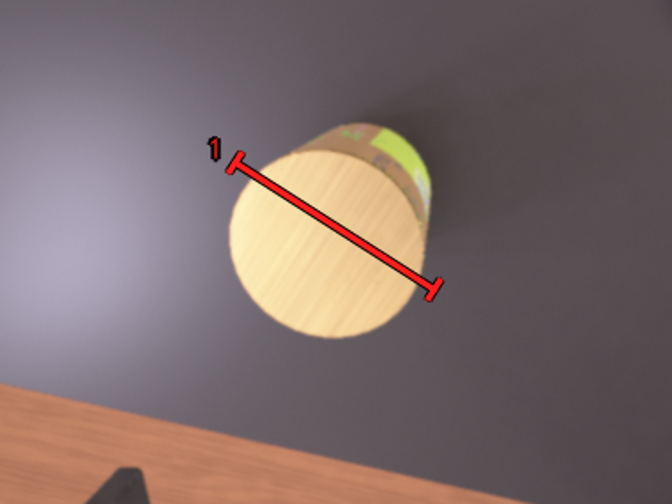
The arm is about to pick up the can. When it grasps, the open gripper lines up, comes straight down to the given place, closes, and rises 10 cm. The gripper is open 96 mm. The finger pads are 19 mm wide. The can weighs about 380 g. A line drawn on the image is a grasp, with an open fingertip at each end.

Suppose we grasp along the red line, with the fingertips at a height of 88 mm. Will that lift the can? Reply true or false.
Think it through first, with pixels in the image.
Open fingertips: (235, 162) and (434, 289)
Way in: clear.
The fingers overlap it by 22 mm from their tips.
Width at the pads: 73 mm
Once gripped, the pads press on it head-on.
Weight: about 380 g
Center of mass: (348, 216), 3 mm horizontally from the middle of where it's gripped
The pads can hold that.
Answer: true
